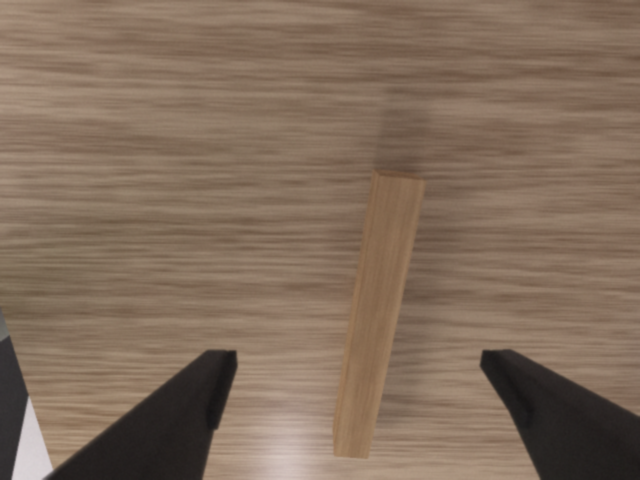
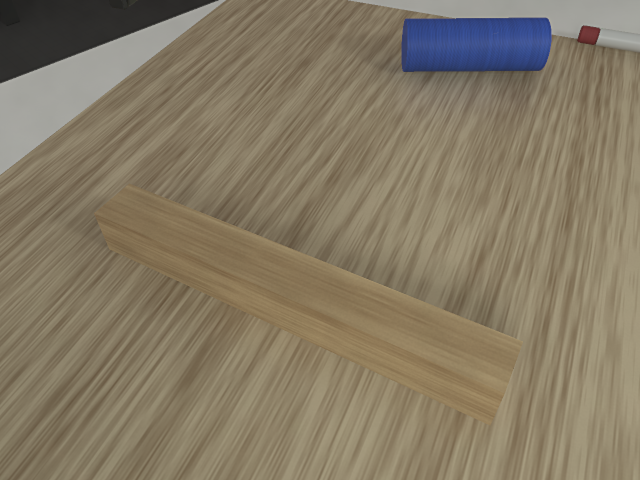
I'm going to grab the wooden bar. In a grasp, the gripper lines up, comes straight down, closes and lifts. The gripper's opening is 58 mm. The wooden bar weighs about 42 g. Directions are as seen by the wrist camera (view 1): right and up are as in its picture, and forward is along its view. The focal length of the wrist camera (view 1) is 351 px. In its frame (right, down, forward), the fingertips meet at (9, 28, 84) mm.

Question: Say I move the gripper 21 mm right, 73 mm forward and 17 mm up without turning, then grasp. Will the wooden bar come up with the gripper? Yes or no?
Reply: No

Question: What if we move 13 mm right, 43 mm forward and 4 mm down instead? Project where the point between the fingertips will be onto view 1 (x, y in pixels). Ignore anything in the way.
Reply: (382, 327)

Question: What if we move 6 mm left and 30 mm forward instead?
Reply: (330, 326)

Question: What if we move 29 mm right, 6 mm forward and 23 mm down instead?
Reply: (468, 439)

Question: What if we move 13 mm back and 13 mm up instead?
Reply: (366, 313)

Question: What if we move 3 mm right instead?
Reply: (369, 357)

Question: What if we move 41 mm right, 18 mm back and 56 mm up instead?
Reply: (590, 88)

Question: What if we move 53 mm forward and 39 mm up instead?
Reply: (344, 212)

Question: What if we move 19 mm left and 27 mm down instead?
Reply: (277, 470)
